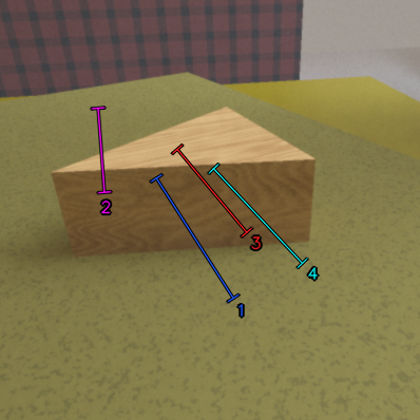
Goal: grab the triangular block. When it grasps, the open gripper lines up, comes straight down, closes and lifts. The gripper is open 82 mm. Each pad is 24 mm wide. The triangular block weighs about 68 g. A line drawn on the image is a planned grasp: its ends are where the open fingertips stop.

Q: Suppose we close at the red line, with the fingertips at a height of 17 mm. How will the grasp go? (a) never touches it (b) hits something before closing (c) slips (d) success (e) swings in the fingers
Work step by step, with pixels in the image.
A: Open fingertips: (177, 149) and (246, 232)
Way in: clear.
The fingers overlap it by 19 mm from their tips.
Width at the pads: 58 mm
Once gripped, the pads press on it about 25° from head-on.
Weight: about 68 g
Center of mass: (205, 181), 1 mm horizontally from the middle of where it's gripped
The pads can hold that.
Answer: d
